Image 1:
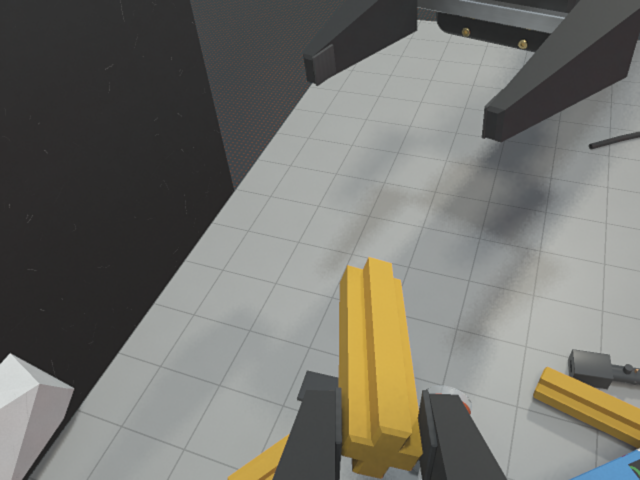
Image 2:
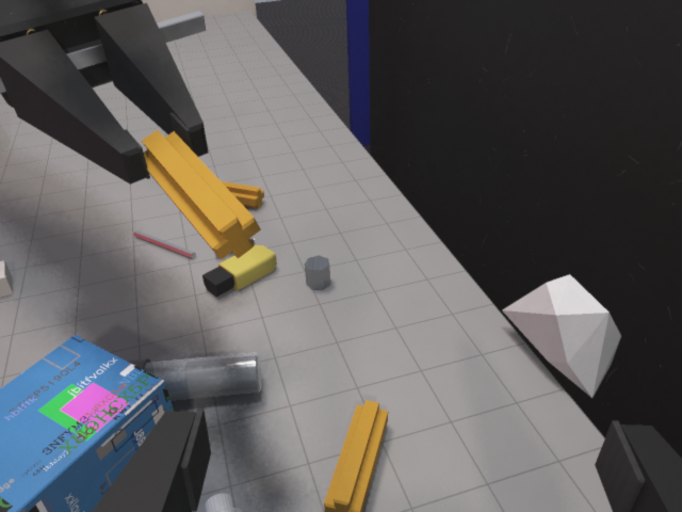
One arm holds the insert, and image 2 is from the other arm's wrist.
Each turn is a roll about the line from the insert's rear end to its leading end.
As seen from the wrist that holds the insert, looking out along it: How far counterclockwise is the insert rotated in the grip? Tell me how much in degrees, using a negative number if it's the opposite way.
-17
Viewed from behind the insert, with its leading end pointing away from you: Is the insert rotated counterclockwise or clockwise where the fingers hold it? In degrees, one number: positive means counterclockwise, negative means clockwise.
-17
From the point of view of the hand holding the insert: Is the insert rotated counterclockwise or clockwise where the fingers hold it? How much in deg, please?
17 degrees clockwise
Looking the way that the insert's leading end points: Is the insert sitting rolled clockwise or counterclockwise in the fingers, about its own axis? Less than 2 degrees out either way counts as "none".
Clockwise
